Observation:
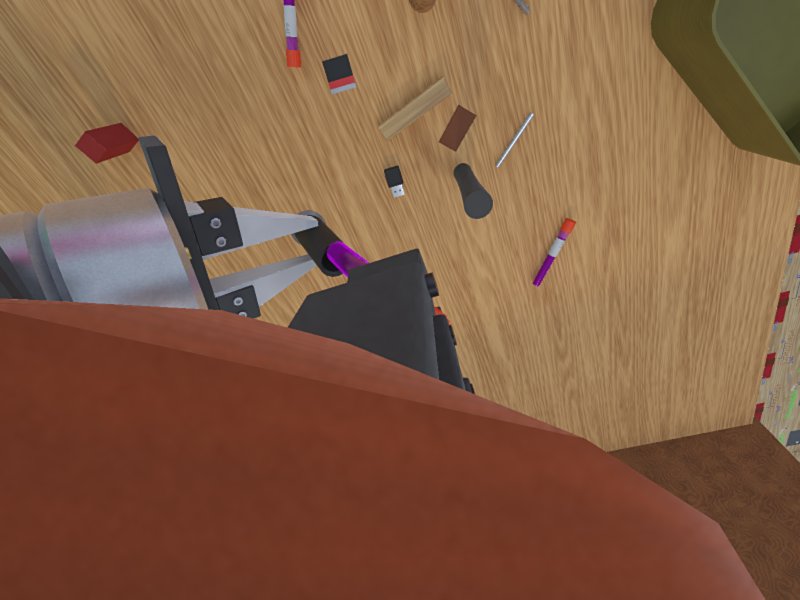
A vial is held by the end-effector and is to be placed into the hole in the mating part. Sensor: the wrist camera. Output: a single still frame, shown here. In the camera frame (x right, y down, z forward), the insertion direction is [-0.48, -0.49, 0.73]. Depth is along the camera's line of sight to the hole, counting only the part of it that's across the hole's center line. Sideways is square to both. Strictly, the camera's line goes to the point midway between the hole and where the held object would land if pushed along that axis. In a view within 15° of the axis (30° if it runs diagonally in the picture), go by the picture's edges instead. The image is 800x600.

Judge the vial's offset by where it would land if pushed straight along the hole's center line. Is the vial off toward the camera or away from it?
toward

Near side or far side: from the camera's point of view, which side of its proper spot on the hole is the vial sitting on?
Near side

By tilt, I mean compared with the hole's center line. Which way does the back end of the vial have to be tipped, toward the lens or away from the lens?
Away from the lens

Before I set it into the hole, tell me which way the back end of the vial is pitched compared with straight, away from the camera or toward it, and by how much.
Toward the camera by 11°

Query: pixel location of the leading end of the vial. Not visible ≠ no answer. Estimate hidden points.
(337, 252)

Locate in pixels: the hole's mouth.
(335, 260)

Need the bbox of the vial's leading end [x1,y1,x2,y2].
[327, 242, 347, 261]

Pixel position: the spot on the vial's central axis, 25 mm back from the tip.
(354, 267)

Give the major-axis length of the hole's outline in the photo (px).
27 px

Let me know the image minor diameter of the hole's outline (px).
23 px

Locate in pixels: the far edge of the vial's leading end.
(343, 259)

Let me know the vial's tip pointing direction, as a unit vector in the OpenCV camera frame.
[-0.41, -0.34, 0.85]

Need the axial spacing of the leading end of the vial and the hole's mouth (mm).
1.2 mm

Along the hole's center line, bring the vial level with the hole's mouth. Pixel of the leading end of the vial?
(336, 250)
